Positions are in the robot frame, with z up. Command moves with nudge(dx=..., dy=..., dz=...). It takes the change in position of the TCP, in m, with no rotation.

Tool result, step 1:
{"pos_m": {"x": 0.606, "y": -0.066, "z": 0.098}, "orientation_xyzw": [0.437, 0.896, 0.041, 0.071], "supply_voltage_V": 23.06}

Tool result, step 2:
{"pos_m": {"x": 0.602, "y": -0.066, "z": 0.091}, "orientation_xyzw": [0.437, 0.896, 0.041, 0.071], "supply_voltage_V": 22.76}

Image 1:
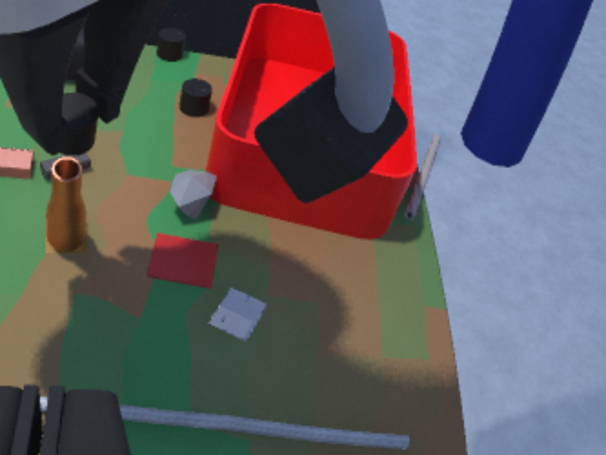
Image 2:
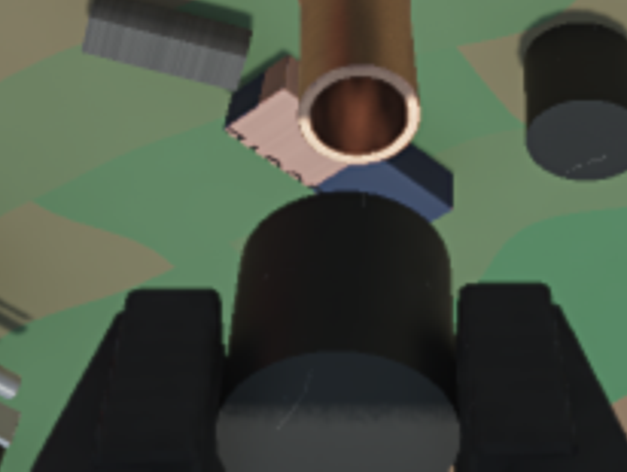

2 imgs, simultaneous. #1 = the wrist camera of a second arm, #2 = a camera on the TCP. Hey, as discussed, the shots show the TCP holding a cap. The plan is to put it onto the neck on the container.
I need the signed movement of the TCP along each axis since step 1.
{"x": -0.004, "y": 0.000, "z": -0.007}
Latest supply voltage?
22.76 V
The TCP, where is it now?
{"x": 0.602, "y": -0.066, "z": 0.091}
